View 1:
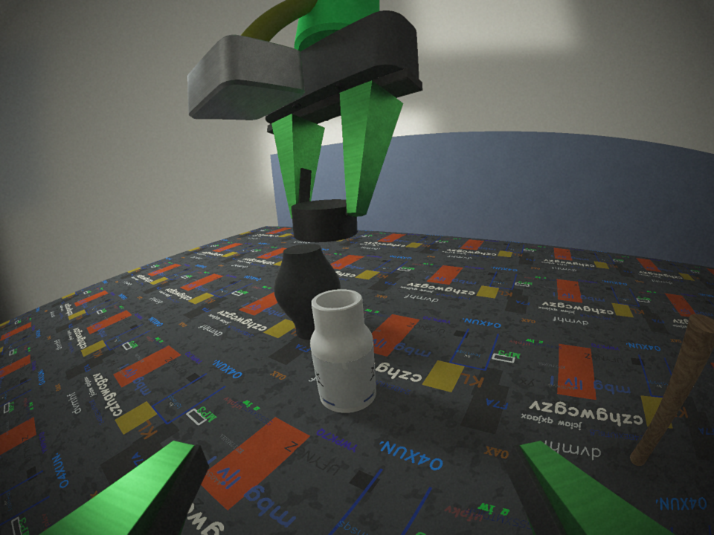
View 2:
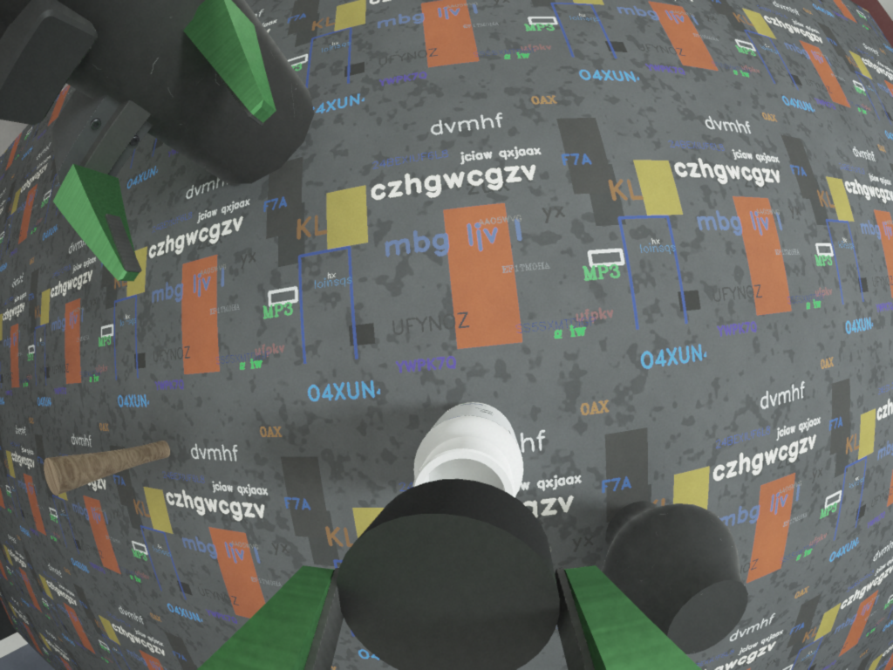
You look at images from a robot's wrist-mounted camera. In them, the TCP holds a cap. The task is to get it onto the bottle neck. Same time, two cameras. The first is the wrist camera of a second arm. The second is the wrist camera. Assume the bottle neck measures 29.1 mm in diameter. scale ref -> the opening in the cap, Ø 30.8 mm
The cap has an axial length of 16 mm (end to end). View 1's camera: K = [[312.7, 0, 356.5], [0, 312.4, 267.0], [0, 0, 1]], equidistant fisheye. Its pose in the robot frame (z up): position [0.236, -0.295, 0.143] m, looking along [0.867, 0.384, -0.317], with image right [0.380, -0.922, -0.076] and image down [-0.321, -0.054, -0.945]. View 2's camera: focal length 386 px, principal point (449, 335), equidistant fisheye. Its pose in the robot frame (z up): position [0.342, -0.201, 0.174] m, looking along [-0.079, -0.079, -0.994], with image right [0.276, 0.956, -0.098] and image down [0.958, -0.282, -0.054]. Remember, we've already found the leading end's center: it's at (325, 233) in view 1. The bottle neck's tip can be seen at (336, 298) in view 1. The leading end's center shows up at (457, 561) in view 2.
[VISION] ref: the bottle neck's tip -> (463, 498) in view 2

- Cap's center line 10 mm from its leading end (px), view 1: (324, 215)
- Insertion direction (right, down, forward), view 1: [0.08, 0.95, 0.32]
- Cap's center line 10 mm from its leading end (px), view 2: (449, 590)
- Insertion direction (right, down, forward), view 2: [0.10, 0.05, 0.99]
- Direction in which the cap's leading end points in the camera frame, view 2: [0.15, 0.05, 0.99]
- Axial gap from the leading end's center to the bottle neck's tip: 3.80 cm
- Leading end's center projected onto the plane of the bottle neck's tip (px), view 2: (468, 493)
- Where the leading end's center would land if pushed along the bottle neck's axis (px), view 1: (332, 299)

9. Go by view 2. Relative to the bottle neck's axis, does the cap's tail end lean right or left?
Left

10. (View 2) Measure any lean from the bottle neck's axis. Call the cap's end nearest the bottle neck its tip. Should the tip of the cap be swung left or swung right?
It should be swung left.

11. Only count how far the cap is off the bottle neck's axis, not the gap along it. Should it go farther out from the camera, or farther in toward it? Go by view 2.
Farther out from the camera, 1.8 mm.

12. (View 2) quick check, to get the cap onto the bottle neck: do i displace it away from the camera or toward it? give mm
away from the camera, 1.8 mm
